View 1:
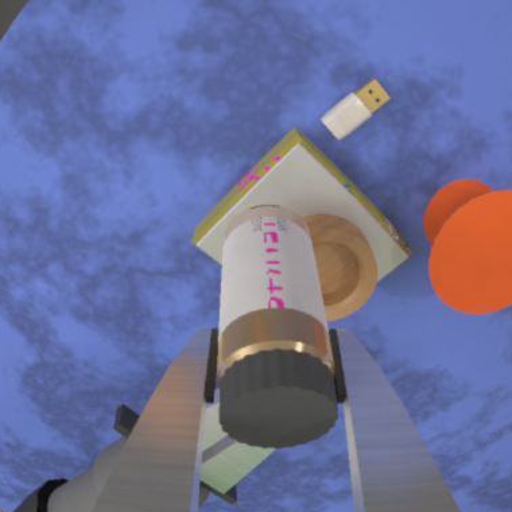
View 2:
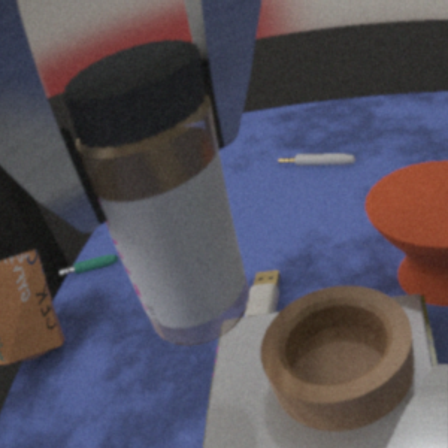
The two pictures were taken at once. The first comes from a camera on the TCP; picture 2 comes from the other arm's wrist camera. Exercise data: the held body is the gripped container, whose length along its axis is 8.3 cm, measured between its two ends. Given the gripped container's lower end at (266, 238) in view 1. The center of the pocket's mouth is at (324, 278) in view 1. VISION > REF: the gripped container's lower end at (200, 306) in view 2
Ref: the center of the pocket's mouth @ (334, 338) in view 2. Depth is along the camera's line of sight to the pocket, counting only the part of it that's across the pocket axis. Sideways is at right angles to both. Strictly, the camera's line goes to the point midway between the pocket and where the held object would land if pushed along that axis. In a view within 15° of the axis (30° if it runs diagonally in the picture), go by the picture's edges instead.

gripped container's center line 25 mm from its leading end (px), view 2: (180, 250)
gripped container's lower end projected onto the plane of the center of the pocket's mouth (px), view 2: (220, 345)
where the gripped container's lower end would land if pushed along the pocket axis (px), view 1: (266, 217)
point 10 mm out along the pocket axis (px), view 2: (329, 317)
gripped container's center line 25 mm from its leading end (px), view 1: (269, 279)
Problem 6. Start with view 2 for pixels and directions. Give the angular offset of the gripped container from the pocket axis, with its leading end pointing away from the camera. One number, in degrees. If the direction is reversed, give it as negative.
7
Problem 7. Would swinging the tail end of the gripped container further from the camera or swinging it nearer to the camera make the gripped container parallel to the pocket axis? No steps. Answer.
further
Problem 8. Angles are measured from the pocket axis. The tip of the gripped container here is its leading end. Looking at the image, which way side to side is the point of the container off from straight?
Left
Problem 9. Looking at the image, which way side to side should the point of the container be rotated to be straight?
Right
